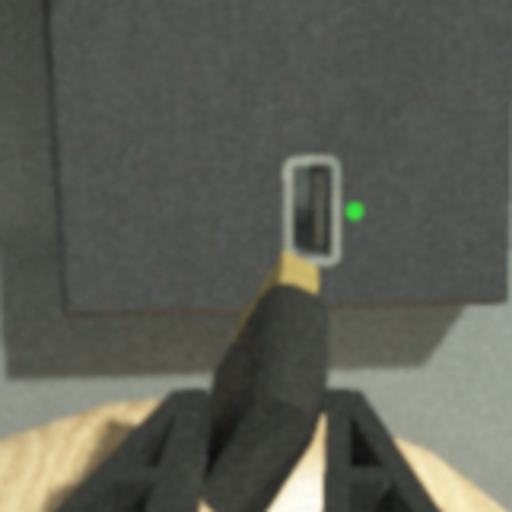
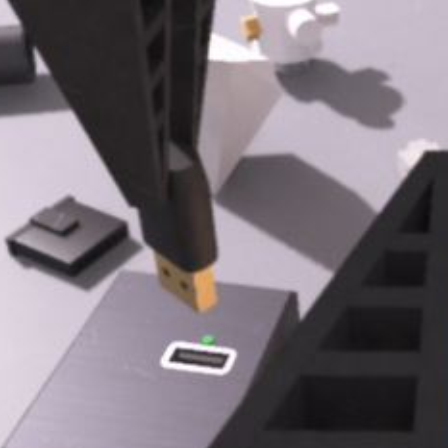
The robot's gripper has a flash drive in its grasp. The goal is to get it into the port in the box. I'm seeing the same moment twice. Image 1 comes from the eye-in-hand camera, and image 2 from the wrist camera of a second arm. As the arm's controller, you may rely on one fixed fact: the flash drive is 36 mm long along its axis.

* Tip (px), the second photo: (187, 293)

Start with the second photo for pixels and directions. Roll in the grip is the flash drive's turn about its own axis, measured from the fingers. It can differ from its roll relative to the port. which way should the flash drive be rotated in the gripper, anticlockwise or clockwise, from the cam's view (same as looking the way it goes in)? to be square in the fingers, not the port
anticlockwise

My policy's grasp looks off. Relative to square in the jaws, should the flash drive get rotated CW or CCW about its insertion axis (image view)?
CCW
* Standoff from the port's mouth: 0.0229 m
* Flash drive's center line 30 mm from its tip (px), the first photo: (261, 433)
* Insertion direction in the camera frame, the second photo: [-0.02, 0.82, 0.57]
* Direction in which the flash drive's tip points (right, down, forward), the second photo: [-0.05, 0.77, 0.64]

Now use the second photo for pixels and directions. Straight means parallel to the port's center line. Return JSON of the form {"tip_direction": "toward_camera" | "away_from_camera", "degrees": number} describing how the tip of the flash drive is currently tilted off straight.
{"tip_direction": "away_from_camera", "degrees": 5}

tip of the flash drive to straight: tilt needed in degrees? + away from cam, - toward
-5°
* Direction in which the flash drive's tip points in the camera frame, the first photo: [0.00, -0.35, 0.94]

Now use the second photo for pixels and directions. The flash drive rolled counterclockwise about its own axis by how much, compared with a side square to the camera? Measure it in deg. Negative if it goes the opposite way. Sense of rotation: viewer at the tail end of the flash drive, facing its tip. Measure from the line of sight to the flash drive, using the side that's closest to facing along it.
+33
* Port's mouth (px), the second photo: (199, 358)
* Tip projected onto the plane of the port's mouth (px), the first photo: (270, 233)

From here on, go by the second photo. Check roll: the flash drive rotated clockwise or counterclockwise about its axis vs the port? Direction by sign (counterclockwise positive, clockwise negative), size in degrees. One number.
-30

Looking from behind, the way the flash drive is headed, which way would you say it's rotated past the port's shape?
Clockwise.
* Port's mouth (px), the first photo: (312, 211)
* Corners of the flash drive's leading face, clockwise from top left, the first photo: (284, 249), (319, 267), (267, 351), (233, 333)

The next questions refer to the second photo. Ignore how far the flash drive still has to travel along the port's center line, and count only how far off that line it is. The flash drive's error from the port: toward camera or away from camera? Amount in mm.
Toward camera, 6.0 mm.

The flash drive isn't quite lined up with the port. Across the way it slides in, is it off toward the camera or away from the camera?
toward
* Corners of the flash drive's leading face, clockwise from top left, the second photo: (158, 284), (177, 272), (217, 302), (199, 315)

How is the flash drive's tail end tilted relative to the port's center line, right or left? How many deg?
0°
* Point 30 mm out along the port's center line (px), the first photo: (326, 300)
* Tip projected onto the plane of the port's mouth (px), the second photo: (202, 377)
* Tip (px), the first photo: (275, 300)

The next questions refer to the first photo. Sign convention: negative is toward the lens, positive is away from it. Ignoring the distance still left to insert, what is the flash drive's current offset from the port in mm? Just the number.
2.2

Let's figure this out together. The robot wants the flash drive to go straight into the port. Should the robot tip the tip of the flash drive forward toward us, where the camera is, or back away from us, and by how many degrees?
Back away from us, 2 degrees.

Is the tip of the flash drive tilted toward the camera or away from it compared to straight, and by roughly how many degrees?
Toward the camera, 2°
